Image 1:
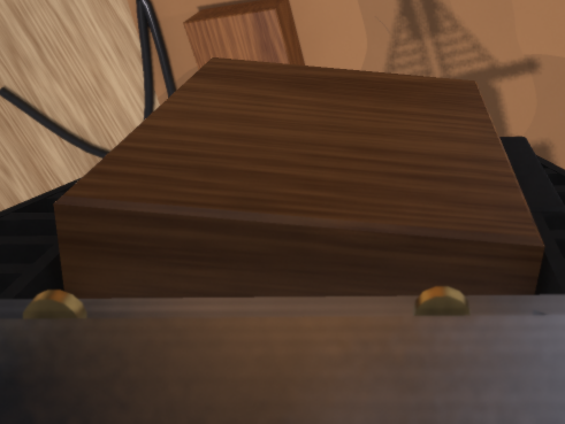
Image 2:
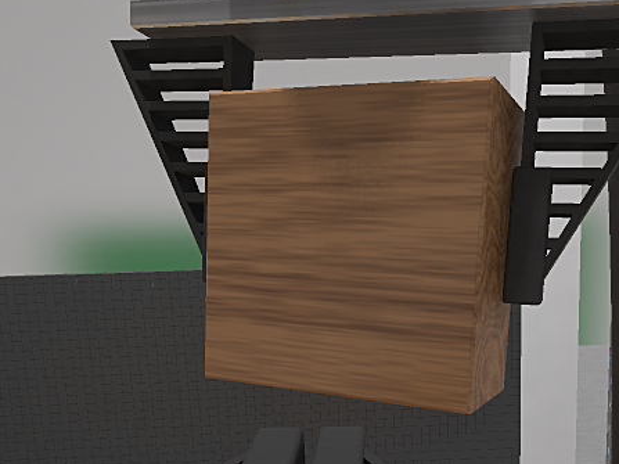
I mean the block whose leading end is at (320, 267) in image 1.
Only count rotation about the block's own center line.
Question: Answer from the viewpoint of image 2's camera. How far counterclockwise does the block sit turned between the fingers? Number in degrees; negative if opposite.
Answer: 0

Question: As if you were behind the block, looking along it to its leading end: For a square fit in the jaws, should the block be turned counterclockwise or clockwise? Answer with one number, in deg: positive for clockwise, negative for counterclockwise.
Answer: 0
